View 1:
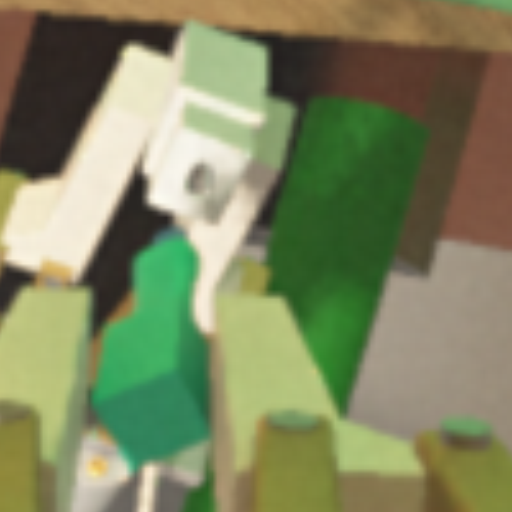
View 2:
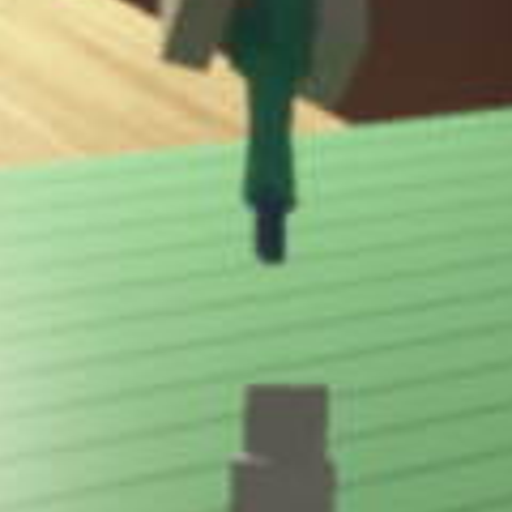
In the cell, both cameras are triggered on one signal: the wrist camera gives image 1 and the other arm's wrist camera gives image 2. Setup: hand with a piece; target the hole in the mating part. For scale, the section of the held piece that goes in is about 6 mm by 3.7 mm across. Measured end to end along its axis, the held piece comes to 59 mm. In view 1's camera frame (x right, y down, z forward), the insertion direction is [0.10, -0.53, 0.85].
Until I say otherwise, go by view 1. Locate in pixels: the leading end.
(171, 239)
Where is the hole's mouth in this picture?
(199, 179)
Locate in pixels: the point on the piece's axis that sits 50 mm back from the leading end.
(156, 386)
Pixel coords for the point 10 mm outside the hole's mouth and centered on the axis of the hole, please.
(197, 207)
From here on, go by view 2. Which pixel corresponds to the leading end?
(269, 256)
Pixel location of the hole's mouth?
(286, 397)
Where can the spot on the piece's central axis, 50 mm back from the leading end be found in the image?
(270, 10)
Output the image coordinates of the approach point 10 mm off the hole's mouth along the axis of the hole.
(288, 337)
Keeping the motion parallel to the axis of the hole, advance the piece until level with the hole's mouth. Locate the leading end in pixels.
(263, 397)
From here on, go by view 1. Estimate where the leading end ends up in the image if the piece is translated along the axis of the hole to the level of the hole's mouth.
(179, 170)
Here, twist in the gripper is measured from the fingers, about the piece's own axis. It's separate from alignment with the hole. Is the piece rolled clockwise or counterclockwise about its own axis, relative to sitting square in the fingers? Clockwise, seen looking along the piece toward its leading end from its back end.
Counterclockwise
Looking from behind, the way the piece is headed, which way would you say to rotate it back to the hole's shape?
Counterclockwise.
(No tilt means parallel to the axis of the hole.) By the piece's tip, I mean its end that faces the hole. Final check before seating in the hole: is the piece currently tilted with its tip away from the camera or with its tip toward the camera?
It is tilted with its tip 8° away from the camera.
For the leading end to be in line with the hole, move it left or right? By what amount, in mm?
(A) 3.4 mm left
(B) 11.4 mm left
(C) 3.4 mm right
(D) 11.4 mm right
C
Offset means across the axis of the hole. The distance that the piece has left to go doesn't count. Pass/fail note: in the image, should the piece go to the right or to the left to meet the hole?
To the right
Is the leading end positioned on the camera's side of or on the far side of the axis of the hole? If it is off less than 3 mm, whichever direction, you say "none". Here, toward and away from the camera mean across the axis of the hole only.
none
